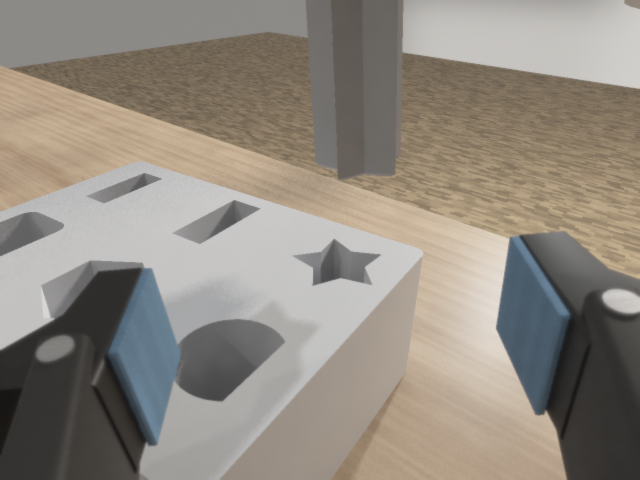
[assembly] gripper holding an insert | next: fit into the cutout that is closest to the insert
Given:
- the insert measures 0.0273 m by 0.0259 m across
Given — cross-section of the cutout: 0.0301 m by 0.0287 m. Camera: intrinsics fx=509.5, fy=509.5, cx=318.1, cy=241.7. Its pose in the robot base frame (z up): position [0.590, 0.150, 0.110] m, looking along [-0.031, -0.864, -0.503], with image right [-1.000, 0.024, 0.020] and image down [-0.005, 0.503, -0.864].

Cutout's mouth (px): x=338, y=262
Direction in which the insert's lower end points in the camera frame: [0.06, 0.89, 0.46]
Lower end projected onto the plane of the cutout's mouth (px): x=355, y=247
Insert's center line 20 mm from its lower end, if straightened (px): x=364, y=103

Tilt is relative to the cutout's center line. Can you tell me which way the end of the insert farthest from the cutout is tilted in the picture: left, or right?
Left

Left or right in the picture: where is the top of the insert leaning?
Left

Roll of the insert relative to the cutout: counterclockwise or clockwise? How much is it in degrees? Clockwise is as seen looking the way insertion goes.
Counterclockwise, 2°

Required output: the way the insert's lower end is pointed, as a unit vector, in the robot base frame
[-0.07, 0.05, -1.00]

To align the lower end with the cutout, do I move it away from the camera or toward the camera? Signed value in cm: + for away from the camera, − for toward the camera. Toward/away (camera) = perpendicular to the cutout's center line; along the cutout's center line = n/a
-1.04

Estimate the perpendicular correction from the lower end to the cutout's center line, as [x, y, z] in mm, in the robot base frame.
[6.3, 9.8, 0.0]

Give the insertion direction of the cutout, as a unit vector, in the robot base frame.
[0.00, 0.00, -1.00]

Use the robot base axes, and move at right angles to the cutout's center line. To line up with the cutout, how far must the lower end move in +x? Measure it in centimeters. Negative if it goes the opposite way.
0.63

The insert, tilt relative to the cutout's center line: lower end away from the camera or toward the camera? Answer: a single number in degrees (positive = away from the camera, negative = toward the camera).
-2

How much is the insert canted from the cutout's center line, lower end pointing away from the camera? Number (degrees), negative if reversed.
-2

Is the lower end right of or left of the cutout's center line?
Right

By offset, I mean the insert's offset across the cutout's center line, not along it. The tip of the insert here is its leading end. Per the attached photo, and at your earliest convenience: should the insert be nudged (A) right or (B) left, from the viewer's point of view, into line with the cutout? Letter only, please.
B

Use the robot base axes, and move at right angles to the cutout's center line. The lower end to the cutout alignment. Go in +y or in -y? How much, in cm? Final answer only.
+y, 0.98 cm
